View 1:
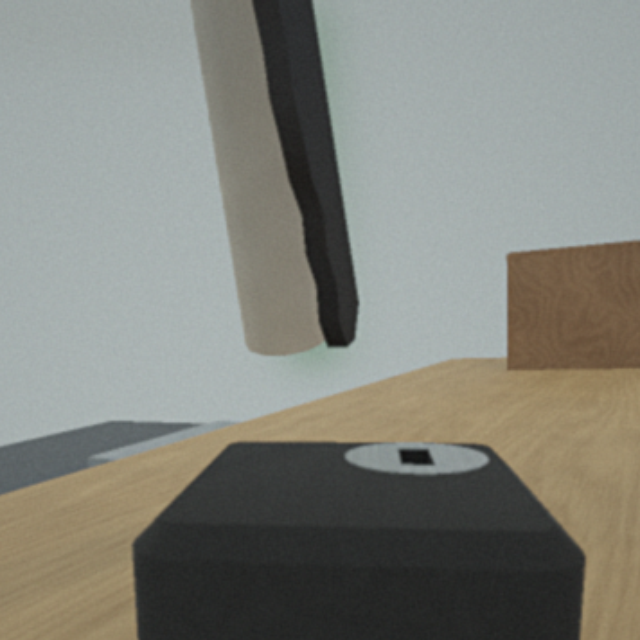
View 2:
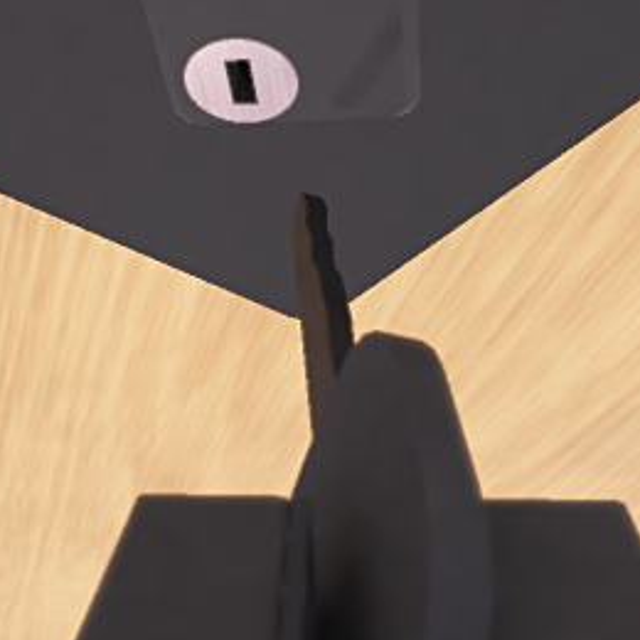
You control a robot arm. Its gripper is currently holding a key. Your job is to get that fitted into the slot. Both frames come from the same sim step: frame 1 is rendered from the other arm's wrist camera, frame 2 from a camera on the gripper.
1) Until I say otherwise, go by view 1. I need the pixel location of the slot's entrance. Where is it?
(415, 456)

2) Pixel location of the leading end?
(341, 343)

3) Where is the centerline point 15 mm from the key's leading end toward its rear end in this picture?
(313, 185)

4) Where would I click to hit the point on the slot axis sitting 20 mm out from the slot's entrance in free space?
(420, 213)

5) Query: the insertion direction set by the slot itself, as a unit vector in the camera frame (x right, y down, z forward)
[0.01, 0.98, 0.18]

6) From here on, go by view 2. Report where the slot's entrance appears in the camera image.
(241, 82)

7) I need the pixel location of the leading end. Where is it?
(309, 202)

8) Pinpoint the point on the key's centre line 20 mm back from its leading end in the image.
(325, 322)

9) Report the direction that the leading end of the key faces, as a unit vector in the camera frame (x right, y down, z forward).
[-0.07, -0.38, 0.92]

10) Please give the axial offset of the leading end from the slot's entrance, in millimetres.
9.2

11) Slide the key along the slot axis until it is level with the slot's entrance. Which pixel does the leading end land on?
(312, 138)

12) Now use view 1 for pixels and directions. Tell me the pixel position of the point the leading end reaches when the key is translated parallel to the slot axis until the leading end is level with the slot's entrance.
(341, 436)

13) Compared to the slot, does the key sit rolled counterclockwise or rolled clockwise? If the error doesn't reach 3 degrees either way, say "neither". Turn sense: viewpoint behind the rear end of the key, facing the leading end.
Clockwise

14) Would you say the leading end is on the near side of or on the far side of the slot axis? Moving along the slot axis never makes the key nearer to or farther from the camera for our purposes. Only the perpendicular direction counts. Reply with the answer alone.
Far side

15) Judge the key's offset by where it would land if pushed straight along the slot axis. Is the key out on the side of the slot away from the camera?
Yes

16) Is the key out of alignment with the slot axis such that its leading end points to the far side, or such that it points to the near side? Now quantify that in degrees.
19.5 degrees to the far side

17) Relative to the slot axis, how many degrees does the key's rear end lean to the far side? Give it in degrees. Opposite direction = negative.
-19.5

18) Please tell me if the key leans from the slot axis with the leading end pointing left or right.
Right

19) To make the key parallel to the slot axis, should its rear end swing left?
No

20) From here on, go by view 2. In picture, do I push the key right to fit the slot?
No

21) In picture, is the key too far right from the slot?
Yes
